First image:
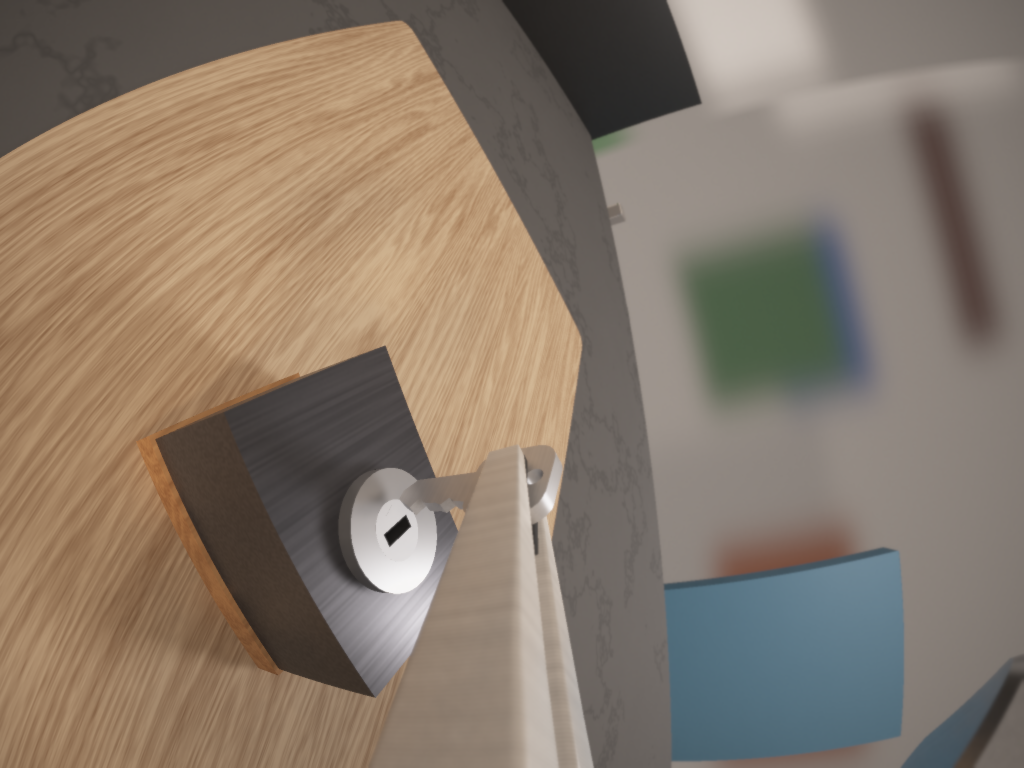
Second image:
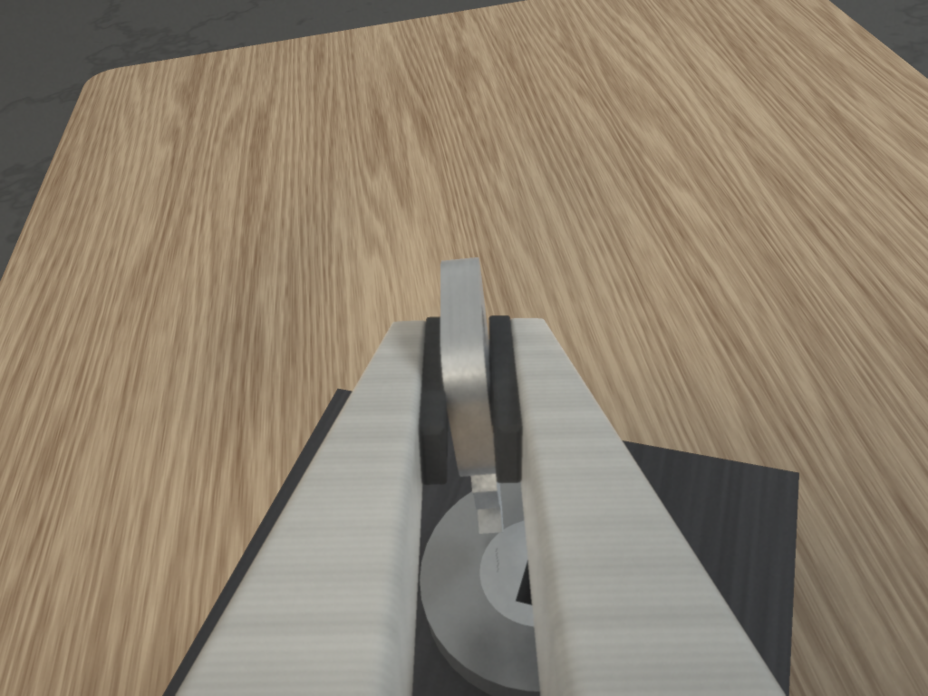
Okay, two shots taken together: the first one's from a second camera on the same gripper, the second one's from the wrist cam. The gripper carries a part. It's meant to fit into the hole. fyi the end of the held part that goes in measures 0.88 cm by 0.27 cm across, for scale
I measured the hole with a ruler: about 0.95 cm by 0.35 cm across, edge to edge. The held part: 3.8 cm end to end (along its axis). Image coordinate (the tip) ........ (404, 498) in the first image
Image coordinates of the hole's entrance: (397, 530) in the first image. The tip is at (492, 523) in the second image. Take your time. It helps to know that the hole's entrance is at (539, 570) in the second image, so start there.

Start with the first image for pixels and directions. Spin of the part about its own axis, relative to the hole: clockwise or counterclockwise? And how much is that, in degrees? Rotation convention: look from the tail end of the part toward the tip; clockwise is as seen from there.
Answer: counterclockwise, 19°
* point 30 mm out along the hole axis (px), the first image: (509, 522)
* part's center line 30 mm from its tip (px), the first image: (519, 485)
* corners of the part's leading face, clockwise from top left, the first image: (403, 490), (409, 498), (405, 507), (399, 499)
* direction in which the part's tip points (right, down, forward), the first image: [-0.87, 0.21, 0.44]
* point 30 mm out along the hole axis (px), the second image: (527, 412)
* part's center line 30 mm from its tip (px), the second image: (468, 357)
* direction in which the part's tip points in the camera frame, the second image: [0.10, 0.71, 0.70]
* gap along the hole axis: 3.5 mm
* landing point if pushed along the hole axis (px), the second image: (494, 538)
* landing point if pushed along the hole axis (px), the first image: (393, 500)
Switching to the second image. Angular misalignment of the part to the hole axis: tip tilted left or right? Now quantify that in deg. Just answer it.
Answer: 0°
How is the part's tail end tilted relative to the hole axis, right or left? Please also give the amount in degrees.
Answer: 0°
